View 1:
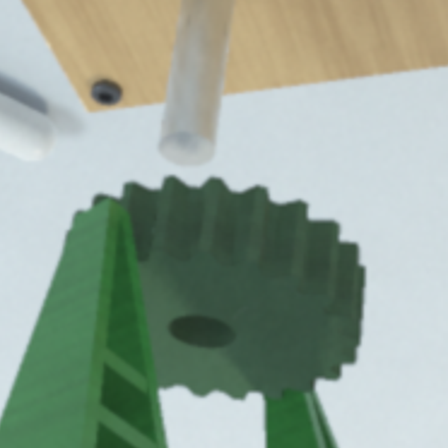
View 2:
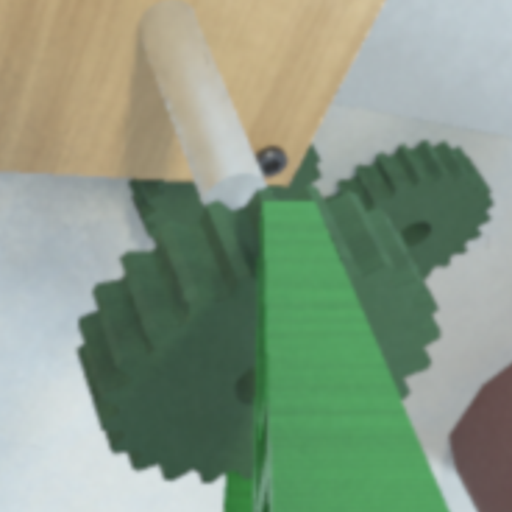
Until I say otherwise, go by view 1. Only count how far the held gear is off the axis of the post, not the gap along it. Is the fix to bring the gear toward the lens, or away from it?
Away from the lens, 1.1 mm.

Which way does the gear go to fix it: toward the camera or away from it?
Away from the camera, 1.1 mm.

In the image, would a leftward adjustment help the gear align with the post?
Yes
